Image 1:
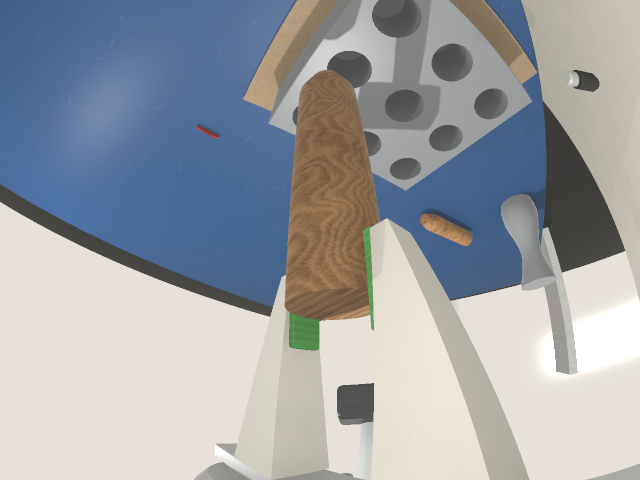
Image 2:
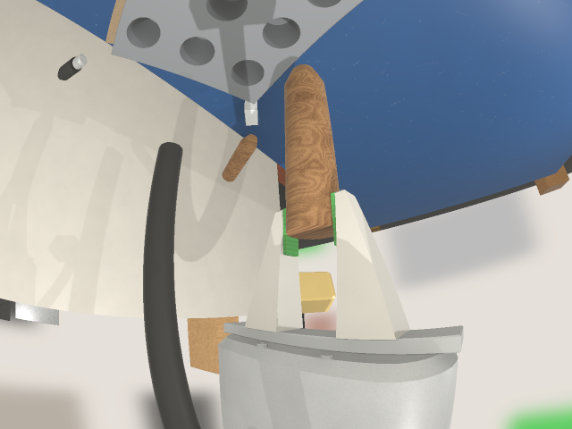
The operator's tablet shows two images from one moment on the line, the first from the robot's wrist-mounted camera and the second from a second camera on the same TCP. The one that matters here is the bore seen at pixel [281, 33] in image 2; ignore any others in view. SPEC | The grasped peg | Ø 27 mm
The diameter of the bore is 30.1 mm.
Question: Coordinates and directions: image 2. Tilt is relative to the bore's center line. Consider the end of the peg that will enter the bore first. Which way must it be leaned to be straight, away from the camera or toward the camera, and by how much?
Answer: Away from the camera, 2°
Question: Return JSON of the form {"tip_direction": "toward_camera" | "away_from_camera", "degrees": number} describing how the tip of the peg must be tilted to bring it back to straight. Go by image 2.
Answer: {"tip_direction": "away_from_camera", "degrees": 2}
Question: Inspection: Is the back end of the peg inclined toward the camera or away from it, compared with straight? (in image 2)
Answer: The back end is inclined 2° away from the camera.
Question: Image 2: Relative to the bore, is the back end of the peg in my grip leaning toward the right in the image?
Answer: No
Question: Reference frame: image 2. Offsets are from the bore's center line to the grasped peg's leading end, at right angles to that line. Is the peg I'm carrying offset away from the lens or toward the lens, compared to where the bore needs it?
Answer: It's offset away from the lens.
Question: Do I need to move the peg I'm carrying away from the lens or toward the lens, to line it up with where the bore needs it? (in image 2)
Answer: I need to move it toward the lens.
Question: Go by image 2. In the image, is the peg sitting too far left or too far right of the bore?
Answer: Right
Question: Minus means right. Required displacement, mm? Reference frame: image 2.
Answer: 10.1 mm
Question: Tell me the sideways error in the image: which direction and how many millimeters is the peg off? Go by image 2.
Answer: Right, 10.1 mm
